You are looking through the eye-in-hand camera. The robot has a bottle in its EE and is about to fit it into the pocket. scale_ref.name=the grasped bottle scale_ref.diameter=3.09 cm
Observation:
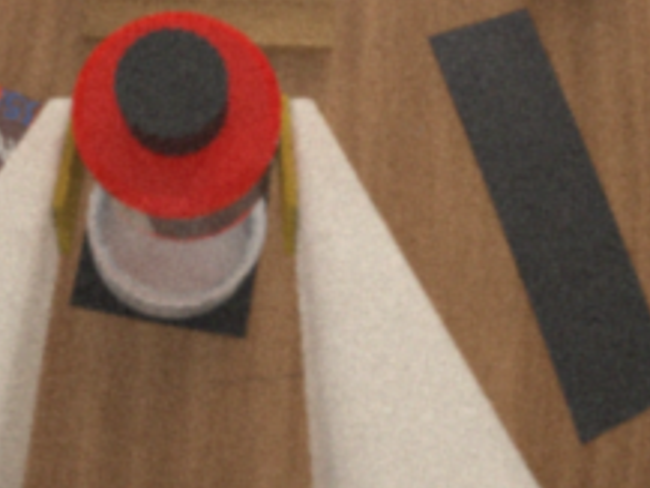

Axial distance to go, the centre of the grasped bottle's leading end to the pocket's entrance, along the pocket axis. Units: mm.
Hard to tell from nearly end-on: roughly 31 to 53 mm. A look from the side would help.
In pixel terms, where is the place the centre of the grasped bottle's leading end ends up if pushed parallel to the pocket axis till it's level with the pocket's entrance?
(174, 209)
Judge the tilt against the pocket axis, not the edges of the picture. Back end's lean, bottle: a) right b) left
b
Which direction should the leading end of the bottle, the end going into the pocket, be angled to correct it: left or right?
left
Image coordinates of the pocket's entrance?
(177, 218)
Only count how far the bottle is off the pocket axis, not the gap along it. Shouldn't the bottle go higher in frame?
No
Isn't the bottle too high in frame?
Yes
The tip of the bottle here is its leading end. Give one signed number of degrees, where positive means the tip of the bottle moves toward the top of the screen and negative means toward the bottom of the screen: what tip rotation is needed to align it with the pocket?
-2
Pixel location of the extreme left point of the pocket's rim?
(100, 215)
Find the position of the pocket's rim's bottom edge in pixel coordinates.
(176, 292)
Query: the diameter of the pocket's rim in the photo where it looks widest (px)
153 px
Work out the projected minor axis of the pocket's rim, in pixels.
146 px
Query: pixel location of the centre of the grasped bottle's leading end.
(184, 156)
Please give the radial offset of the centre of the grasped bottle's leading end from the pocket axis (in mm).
2.2 mm
